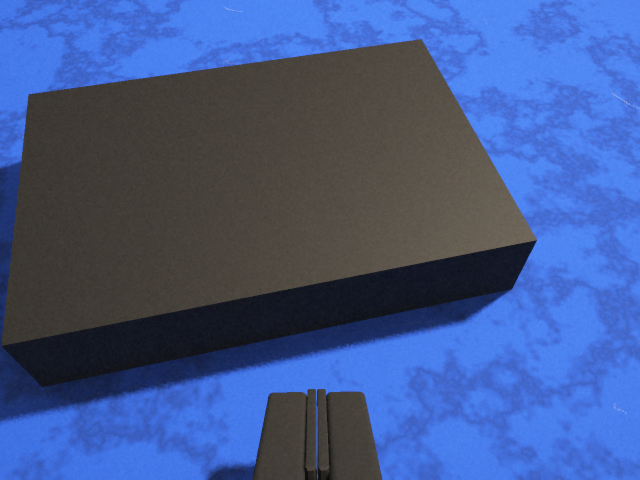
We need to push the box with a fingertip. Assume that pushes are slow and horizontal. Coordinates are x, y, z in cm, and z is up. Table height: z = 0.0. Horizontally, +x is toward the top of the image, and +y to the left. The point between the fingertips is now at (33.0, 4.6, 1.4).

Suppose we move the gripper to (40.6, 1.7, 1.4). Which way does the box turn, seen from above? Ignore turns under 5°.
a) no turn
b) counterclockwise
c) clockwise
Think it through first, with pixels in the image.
The push goes from (316, 427) to (417, 166).
In the image, it goes mostly up.
The center of mass is at (259, 187). Projected to the push's height, it's at (259, 181).
The push's line passes right of the center of mass.
Pushing up, right of the center of mass, turns it counterclockwise.
Answer: b

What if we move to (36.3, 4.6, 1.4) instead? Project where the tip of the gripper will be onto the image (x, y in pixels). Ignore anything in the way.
(317, 292)
